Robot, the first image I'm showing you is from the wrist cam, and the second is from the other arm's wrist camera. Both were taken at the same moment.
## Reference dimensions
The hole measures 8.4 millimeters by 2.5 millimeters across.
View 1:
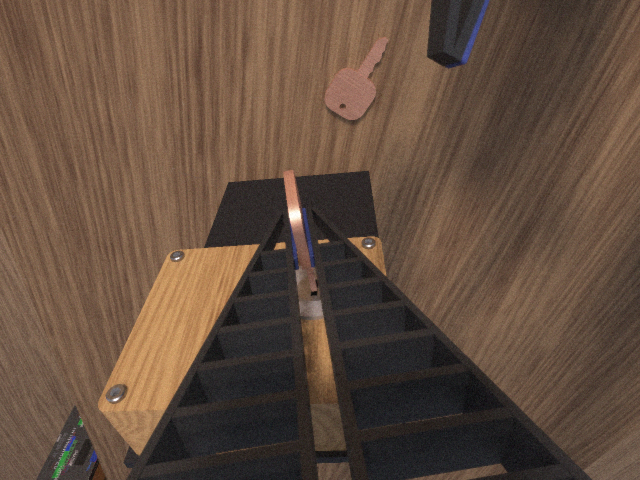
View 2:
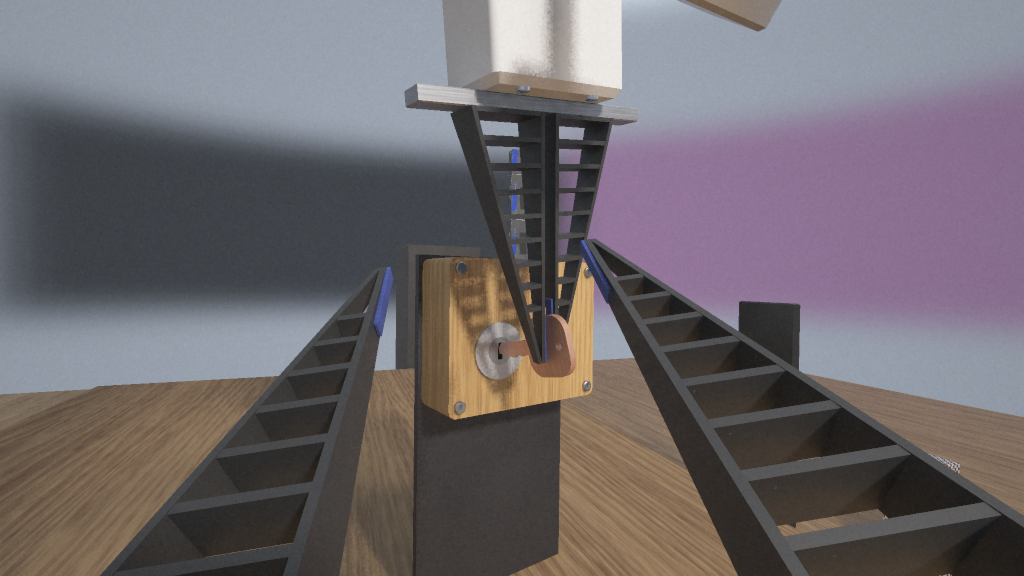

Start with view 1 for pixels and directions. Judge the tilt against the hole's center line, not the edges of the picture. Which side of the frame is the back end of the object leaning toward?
Left

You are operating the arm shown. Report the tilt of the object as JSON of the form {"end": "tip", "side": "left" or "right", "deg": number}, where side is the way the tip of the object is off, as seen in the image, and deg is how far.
{"end": "tip", "side": "right", "deg": 2}

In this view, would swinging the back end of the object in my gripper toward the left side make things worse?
Yes

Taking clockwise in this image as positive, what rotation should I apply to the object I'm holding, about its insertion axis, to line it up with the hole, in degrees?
+8°

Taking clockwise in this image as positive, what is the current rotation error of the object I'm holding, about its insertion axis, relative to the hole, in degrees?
-8°

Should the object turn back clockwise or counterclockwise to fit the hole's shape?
clockwise

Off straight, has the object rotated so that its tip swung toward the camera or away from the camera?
Away from the camera

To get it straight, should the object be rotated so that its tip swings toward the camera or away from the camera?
Toward the camera
